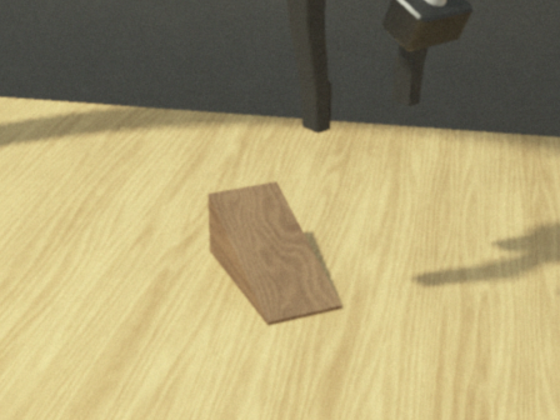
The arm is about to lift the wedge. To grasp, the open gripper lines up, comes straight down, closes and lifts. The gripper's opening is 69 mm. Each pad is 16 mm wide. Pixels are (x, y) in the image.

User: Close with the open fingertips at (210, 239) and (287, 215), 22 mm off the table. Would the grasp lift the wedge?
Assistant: Yes.
